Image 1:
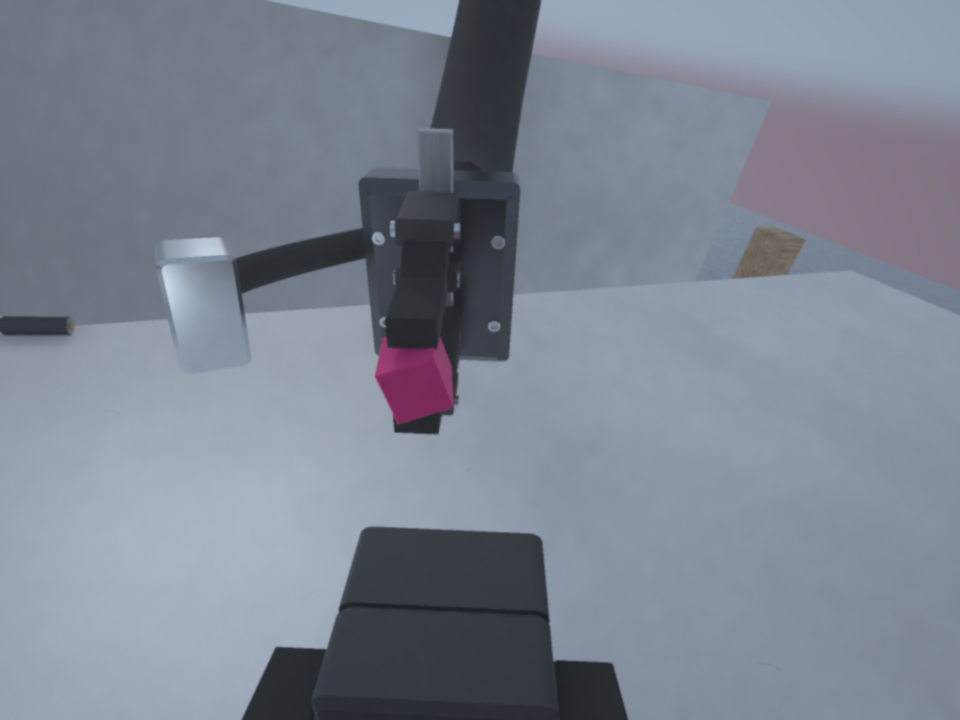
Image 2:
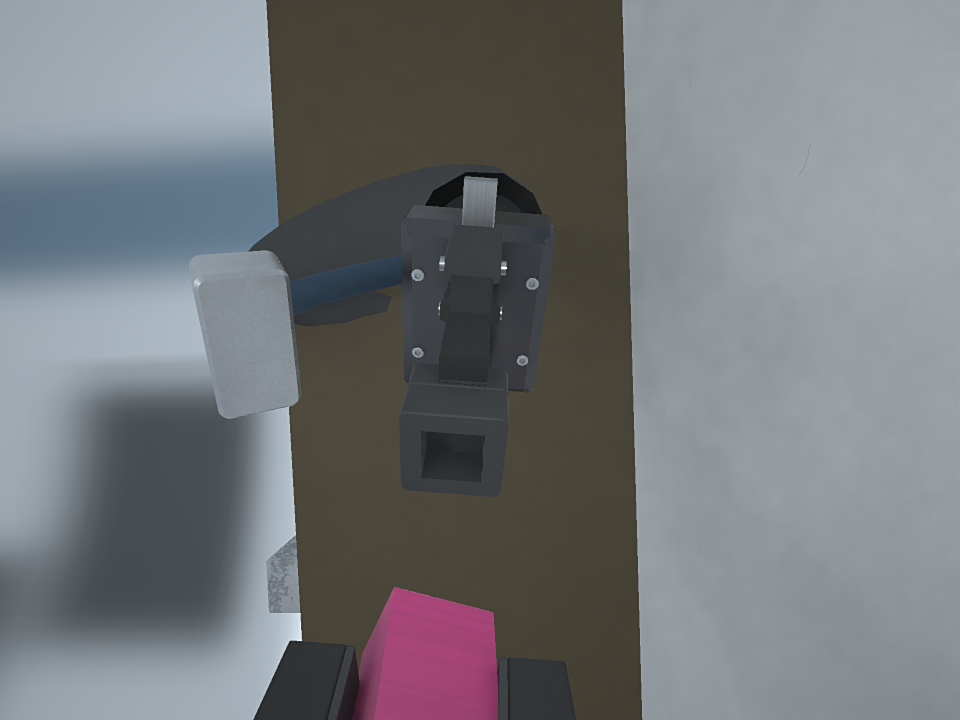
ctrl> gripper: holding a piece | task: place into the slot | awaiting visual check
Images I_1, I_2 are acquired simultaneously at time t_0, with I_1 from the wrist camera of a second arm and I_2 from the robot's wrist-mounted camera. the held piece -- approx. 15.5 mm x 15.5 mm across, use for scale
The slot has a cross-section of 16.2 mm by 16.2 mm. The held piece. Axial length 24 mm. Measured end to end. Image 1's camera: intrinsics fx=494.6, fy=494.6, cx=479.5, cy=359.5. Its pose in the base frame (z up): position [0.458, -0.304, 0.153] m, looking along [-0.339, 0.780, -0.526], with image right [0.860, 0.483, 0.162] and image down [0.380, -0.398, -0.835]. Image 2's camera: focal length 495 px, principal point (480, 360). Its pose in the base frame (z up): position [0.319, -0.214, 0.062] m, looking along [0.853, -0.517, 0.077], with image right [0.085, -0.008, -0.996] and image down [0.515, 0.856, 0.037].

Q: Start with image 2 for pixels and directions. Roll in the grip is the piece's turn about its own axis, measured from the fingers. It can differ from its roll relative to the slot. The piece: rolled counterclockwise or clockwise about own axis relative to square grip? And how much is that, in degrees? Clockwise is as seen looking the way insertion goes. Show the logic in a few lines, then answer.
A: Across its tip, its midline runs from (381, 618) to (470, 640)
Square in the fingers, that would run from (379, 628) to (473, 630)
So it's rolled about 19° clockwise
So: 19° clockwise

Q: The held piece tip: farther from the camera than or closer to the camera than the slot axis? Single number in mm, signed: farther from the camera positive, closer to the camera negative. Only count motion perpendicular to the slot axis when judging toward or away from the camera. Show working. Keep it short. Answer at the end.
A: Image 2: tip at (426, 629), slot at (452, 457)
Image 1: tip at (414, 393), slot at (451, 584)
Let g be the gap along the axis, d the offset away from image 2's camera, and s the offset to the right in image 2
s ≈ -0.5 mm
In image 2 it looks 26.1 mm out along the axis: 0.68 g + 0.73 d = 26.1
In image 1 it looks -13.6 mm across the axis (right is positive): 0.99 d + 0.12 s = -13.6
Solving: g = 53.1 mm, d = -13.7 mm
So: -13.7

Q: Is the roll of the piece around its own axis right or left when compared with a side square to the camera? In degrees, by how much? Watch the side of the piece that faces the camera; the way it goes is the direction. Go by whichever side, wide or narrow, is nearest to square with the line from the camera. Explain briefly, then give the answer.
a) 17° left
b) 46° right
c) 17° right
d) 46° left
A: Across its tip, its midline runs from (381, 618) to (470, 640)
Square to the camera, that would run from (379, 628) to (473, 631)
So it's rolled about 17° right
So: c

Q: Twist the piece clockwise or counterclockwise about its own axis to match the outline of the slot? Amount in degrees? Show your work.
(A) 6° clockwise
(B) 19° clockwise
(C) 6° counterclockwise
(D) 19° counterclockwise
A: Across its tip, its midline runs from (381, 618) to (470, 640)
Matched to the slot, that would run from (379, 628) to (473, 630)
So it's rolled about 19° clockwise
So: D

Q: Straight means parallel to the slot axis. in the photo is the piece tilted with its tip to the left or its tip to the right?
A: left

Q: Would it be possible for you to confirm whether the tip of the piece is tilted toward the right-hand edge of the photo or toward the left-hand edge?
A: It is tilted toward the left-hand edge.

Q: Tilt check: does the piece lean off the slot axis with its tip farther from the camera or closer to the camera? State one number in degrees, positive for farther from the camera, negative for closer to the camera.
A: 6

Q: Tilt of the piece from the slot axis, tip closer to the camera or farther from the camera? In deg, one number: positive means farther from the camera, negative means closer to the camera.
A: 6

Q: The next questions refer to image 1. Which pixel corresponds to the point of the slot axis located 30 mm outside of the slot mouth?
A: (463, 456)

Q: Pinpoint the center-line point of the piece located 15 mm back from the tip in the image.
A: (416, 365)

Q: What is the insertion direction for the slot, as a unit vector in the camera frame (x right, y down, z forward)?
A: [-0.03, 0.52, -0.85]

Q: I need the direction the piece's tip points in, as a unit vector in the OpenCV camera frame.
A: [0.08, 0.47, -0.88]

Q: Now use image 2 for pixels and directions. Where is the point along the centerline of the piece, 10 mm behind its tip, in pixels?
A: (421, 698)

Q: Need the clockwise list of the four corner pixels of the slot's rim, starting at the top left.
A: (420, 431), (485, 435), (481, 482), (420, 477)

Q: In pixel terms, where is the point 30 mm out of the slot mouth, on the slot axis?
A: (439, 557)

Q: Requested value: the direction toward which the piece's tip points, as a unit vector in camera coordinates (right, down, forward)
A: [-0.03, -0.43, 0.90]

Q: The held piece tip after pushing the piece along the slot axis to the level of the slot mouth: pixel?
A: (455, 416)

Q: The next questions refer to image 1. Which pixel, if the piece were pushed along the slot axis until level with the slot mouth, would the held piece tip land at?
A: (367, 582)

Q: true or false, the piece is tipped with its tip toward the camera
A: true

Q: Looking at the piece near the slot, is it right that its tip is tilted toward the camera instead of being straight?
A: Yes

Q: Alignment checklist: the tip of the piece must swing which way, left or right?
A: left

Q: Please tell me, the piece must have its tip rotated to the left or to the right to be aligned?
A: To the left.
